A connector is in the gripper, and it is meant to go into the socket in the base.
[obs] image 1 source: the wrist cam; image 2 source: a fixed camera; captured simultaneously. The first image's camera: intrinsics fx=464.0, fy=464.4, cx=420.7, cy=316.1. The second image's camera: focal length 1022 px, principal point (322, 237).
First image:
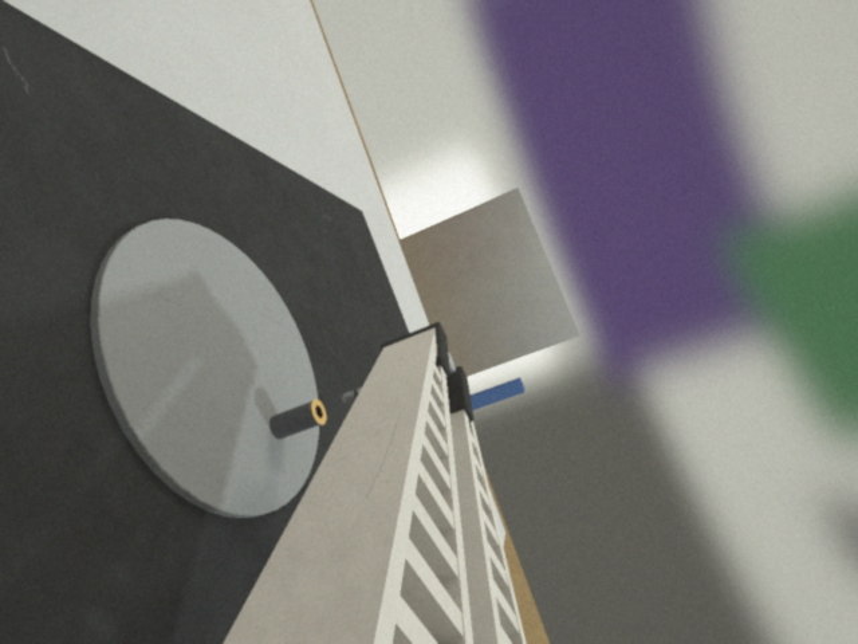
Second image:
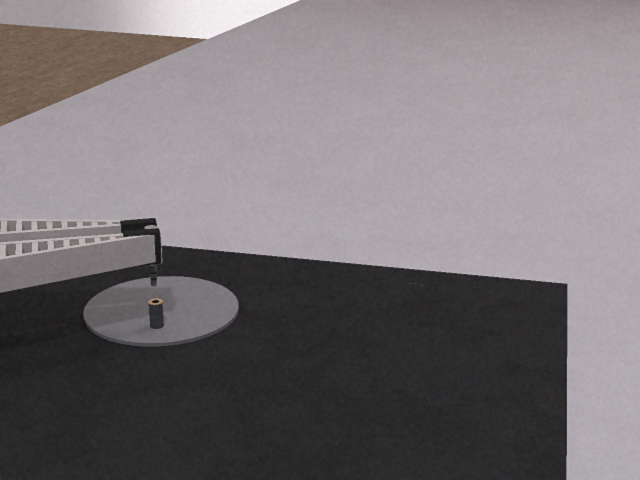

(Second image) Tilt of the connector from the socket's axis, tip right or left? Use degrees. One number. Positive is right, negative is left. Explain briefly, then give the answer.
Tip at (154, 285)
30 mm back along its center line: (151, 234)
If it were straight, that would be at (151, 235)
The difference has a component of 0.3 px right
At about 1.88 px/mm, that's 0.3 / 1.88 = 0.2 mm
Its rear end leans asin(0.2 / 30) = 0° that way
Answer: 0

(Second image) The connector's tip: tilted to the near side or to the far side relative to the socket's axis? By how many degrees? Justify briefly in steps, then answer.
Tip at (154, 285)
30 mm back along its center line: (151, 234)
If it were straight, that would be at (151, 235)
The difference has a component of 0.0 px to the far side
At about 0.67 px/mm, that's 0.0 / 0.67 = 0.0 mm
Its rear end leans asin(0.0 / 30) = 0° that way
Answer: 0°
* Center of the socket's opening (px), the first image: (319, 411)
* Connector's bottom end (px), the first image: (344, 399)
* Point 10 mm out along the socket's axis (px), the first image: (347, 401)
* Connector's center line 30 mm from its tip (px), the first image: (436, 365)
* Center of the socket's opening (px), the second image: (155, 301)
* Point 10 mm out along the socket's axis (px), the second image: (154, 285)
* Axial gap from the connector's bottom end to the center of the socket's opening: 9.3 mm
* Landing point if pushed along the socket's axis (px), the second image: (154, 301)
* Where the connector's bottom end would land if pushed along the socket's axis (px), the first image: (317, 410)
